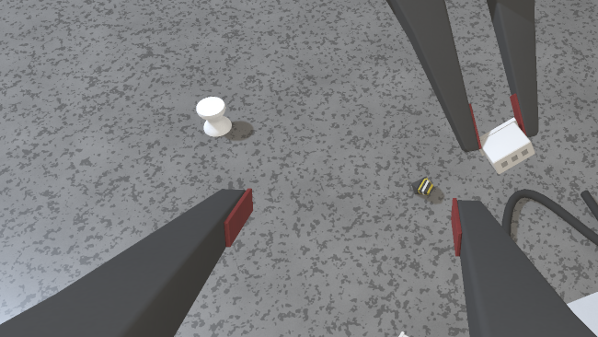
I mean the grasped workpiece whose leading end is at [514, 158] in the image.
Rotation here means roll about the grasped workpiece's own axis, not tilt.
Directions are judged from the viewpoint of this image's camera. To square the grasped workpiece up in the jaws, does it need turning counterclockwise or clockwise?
Clockwise
